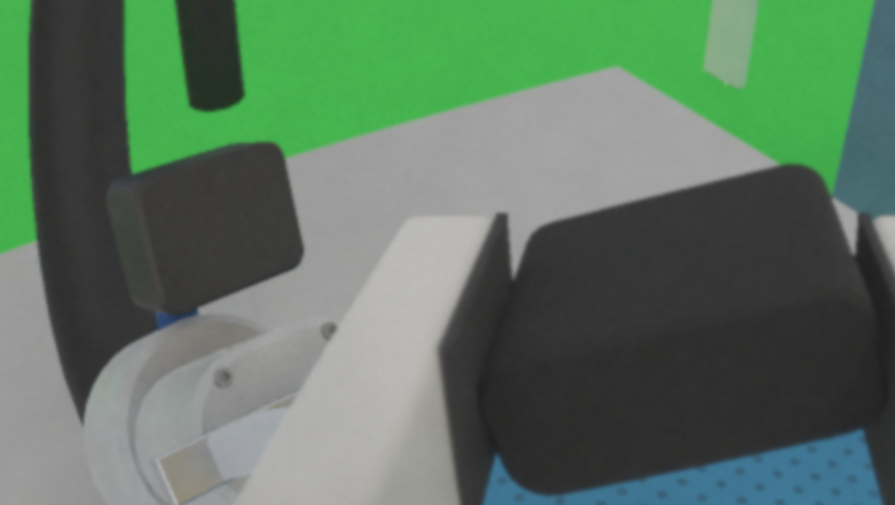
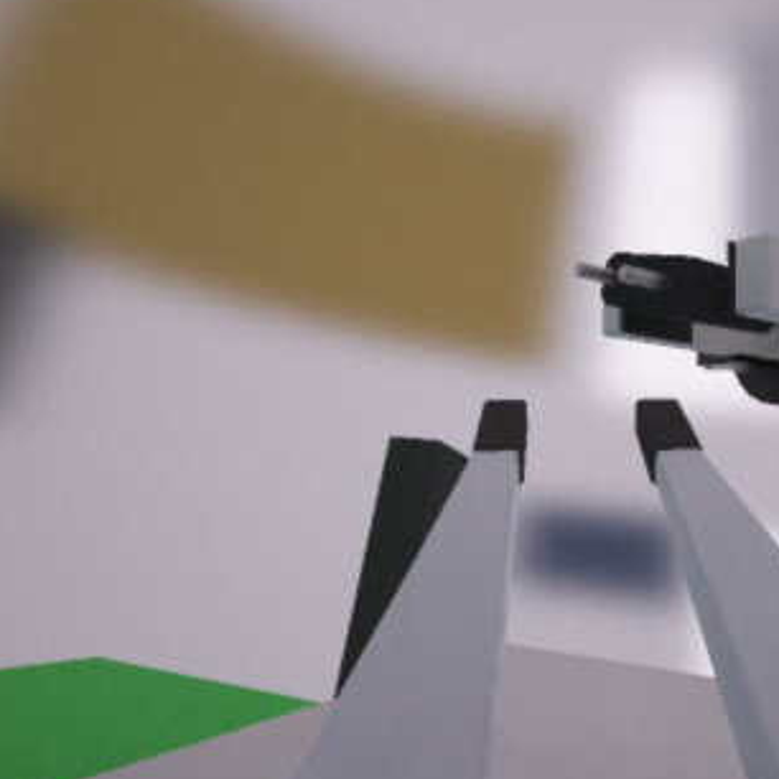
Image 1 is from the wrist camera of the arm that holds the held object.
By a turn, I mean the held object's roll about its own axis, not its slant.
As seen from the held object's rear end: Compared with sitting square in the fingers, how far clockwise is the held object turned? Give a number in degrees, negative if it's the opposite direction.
-15

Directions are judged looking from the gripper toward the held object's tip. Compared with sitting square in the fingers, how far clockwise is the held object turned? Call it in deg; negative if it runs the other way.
-15

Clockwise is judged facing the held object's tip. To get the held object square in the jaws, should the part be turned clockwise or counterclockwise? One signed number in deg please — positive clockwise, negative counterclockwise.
-15
